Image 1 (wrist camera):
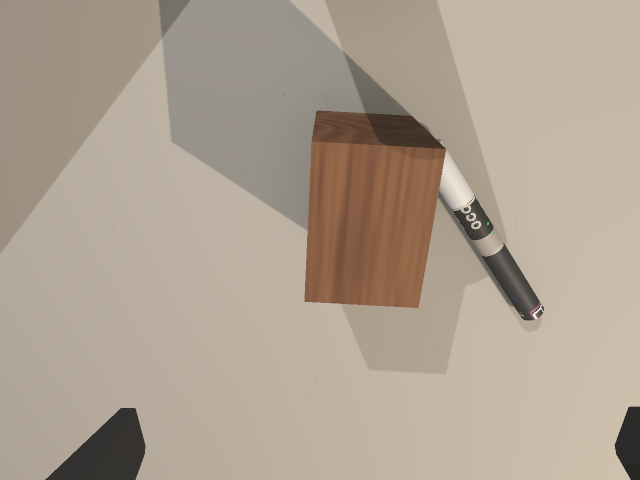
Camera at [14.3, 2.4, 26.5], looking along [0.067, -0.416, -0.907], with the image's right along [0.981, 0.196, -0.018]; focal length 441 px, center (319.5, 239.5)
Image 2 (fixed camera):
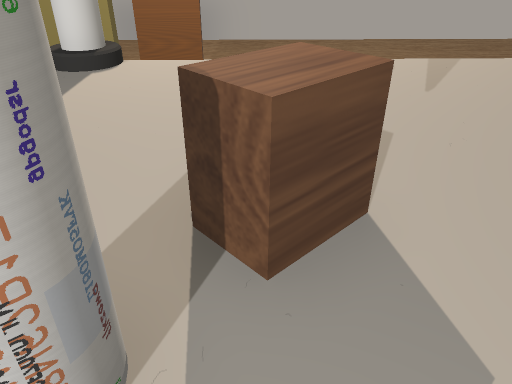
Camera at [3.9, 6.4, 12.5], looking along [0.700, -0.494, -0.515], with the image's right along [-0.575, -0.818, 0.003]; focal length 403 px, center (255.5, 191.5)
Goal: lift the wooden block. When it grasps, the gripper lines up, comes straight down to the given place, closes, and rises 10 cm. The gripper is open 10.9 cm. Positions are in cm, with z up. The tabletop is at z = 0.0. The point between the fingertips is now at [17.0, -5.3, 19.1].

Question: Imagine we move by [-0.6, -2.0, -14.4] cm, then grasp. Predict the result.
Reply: It's held firmly, and lifts cleanly.

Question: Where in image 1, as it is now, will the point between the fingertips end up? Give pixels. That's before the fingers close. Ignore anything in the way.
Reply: [330, 237]

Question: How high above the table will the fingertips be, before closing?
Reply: 4.7 cm
